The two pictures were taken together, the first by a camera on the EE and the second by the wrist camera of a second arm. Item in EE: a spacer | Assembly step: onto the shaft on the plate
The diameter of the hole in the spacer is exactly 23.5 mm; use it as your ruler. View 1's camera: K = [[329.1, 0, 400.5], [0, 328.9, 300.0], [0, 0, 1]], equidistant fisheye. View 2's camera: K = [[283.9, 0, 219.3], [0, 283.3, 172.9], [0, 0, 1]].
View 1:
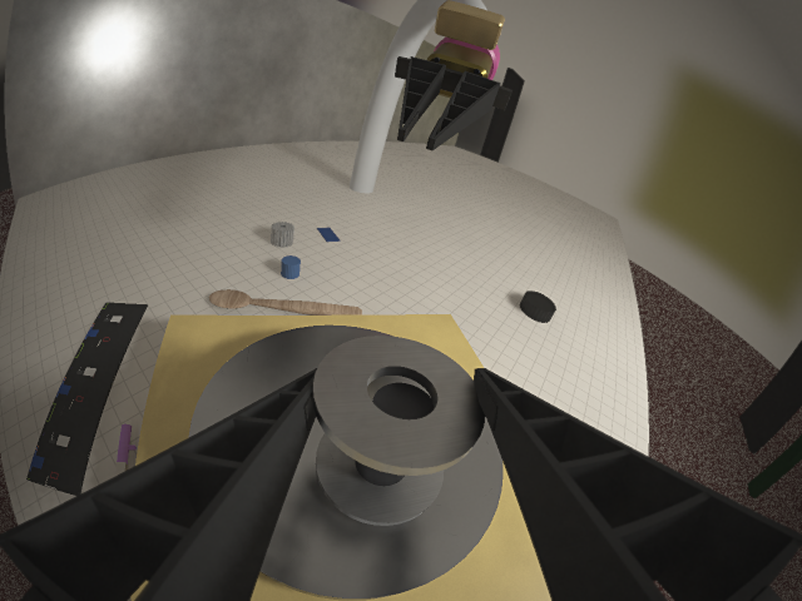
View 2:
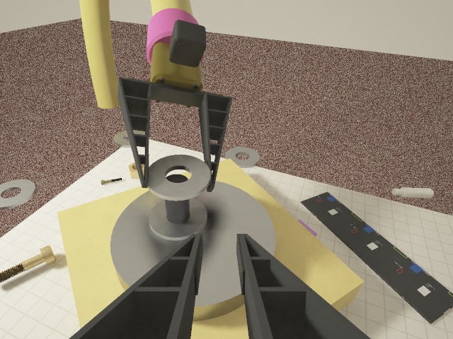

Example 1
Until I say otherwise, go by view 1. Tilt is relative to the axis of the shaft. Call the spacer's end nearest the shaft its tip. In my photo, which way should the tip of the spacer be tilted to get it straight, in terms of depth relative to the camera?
Away from the camera
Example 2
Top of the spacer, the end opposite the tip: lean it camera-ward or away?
Camera-ward
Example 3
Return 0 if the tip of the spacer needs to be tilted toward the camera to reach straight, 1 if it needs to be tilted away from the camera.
1
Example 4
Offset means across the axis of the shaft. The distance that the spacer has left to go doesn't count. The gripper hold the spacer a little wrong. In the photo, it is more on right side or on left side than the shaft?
Left side
